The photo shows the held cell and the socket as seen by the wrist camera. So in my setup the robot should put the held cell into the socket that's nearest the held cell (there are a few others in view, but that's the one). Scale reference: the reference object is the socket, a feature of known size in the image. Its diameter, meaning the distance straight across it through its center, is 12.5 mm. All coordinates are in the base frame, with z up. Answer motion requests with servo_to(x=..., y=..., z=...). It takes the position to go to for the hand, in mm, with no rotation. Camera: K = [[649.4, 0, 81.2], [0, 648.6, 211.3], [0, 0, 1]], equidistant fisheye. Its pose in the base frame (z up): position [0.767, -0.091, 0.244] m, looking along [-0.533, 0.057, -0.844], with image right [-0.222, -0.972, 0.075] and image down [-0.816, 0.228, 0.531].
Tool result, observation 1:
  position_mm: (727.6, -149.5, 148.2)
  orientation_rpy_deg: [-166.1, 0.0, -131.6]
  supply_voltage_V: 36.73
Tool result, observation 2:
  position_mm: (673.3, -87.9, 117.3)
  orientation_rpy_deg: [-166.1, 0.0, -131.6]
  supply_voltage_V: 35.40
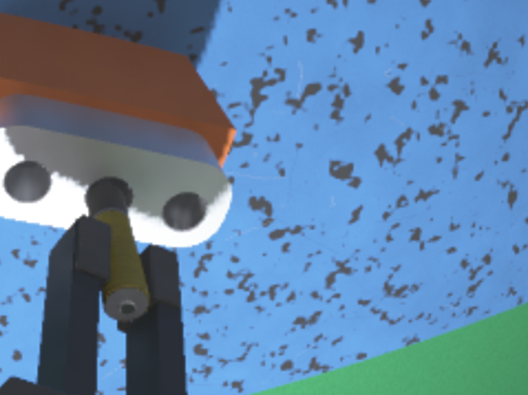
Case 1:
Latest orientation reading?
[-166.1, 0.0, -131.6]
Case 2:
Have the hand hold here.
servo_to(x=673.3, y=-87.9, z=117.3)
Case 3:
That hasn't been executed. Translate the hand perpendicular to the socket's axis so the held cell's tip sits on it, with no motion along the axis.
servo_to(x=673.2, y=-88.9, z=117.3)
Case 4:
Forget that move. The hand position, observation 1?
(727.6, -149.5, 148.2)
